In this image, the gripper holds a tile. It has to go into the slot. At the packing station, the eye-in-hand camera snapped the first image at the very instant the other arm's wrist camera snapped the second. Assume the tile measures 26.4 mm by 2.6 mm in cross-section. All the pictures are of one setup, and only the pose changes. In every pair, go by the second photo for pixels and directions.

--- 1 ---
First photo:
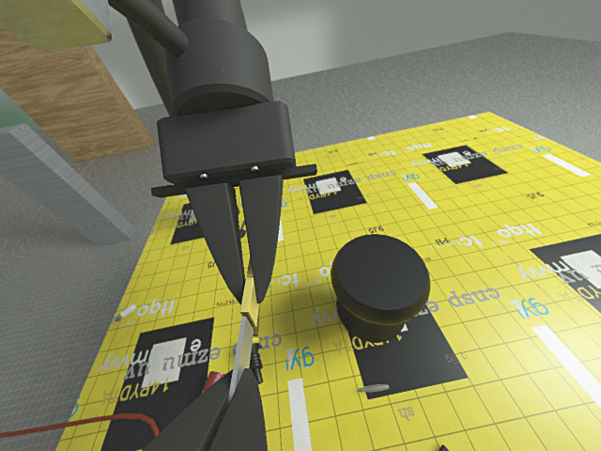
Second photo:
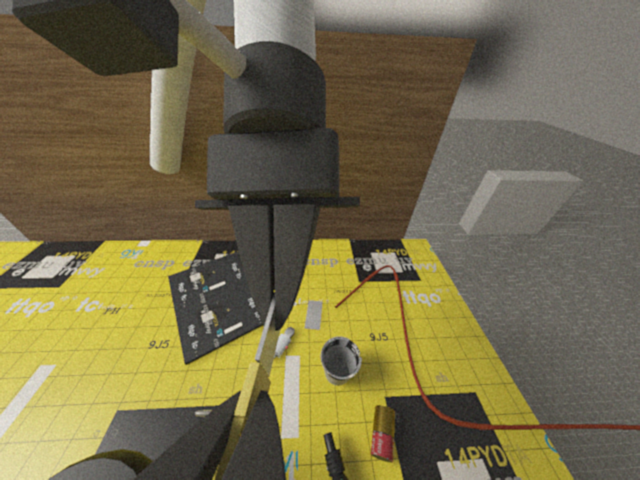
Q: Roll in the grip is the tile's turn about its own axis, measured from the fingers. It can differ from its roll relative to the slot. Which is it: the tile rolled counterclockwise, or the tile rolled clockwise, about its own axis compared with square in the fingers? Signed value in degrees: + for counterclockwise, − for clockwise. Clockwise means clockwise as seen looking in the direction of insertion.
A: 0
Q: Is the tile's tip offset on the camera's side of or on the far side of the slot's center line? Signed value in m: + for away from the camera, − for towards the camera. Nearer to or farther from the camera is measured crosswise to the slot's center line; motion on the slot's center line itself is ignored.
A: 0.0000
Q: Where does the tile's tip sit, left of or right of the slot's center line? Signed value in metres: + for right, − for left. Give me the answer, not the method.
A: 0.0000
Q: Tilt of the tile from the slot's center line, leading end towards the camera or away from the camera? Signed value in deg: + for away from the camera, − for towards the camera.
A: 0
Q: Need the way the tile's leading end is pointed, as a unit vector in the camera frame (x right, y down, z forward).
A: [-0.09, 0.65, -0.76]

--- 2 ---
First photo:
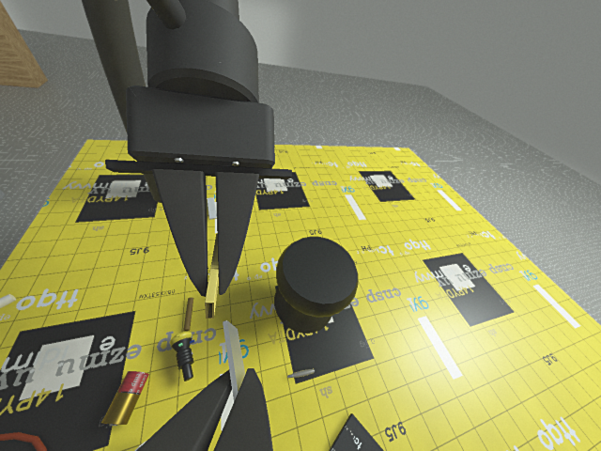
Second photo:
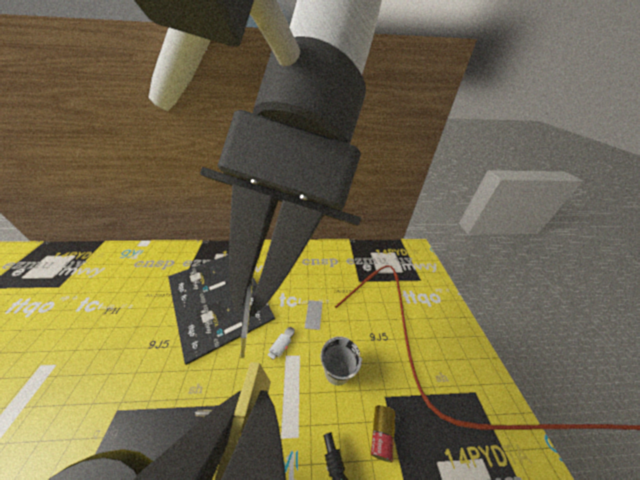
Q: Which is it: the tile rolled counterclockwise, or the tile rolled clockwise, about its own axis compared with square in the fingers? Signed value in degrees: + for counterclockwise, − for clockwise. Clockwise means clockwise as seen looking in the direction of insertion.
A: -1
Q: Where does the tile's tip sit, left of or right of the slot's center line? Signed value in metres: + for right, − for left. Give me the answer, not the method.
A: -0.0149
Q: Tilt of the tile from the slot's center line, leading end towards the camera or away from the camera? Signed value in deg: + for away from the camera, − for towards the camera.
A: -6
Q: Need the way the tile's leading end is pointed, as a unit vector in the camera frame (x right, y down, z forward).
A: [0.14, 0.62, -0.77]

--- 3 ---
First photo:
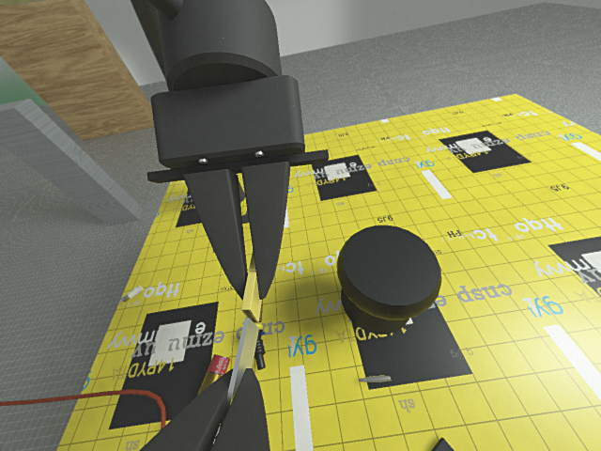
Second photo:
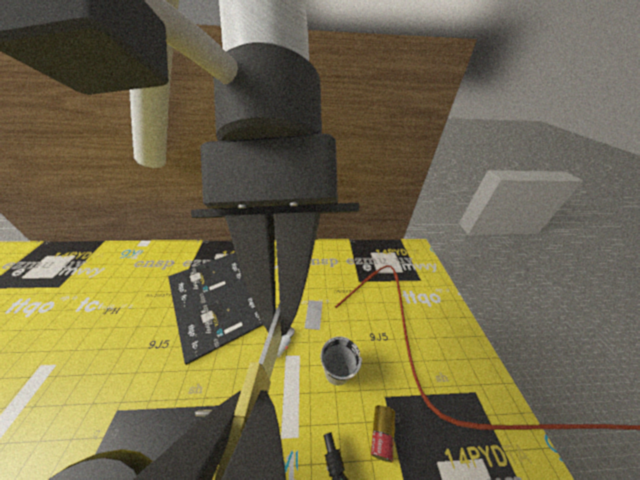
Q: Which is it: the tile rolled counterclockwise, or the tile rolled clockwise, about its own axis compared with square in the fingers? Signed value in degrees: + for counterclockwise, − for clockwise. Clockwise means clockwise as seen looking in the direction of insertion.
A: 4
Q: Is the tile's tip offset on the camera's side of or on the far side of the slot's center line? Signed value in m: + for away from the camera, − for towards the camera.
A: 0.0062
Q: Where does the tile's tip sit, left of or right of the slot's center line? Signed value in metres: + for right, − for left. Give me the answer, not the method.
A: 0.0017
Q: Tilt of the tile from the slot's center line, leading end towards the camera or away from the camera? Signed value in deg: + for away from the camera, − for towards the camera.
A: 0
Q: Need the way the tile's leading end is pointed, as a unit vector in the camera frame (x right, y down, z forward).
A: [-0.15, 0.63, -0.76]
